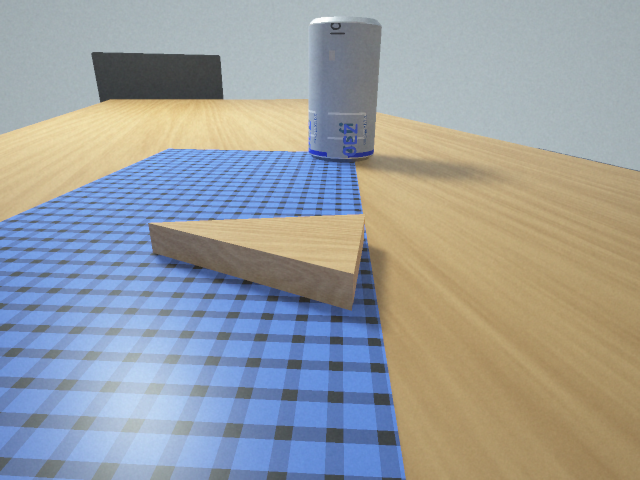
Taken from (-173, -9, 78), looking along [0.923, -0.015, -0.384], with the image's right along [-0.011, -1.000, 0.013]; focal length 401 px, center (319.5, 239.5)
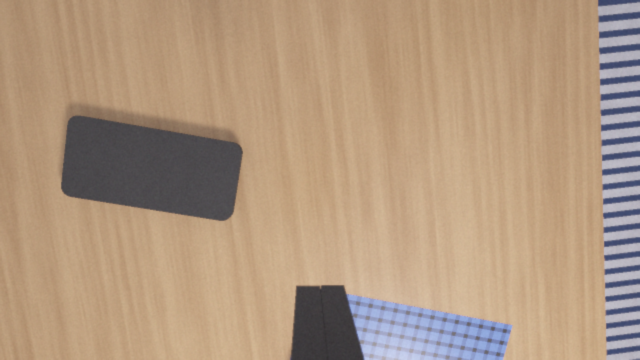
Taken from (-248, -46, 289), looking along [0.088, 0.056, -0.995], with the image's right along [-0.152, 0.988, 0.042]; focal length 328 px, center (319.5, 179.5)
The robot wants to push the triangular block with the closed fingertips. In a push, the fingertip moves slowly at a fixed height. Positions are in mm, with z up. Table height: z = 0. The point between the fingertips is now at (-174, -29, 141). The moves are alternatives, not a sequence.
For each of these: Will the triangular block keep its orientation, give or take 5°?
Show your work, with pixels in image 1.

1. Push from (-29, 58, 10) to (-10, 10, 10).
Center of mass: (286, 248)
Path: (143, 258) to (270, 240)
Looking along the push, its line passes 5 mm left of the center of mass.
Pushing on the left turns it clockwise.
Answer: No.

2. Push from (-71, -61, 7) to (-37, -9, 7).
Center of mass: (286, 248)
Path: (484, 328) to (314, 275)
Looking along the push, its line passes 13 mm left of the center of mass.
Pushing on the left turns it clockwise.
Answer: No.

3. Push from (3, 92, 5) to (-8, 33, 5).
Center of mass: (286, 248)
Path: (98, 237) to (219, 247)
The line of the push goes through the center of mass.
That leaves almost no lever to turn it.
Answer: Yes.

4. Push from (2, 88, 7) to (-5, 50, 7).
Center of mass: (286, 248)
Path: (105, 235) to (184, 241)
The line of the push goes through the center of mass.
That leaves almost no lever to turn it.
Answer: Yes.
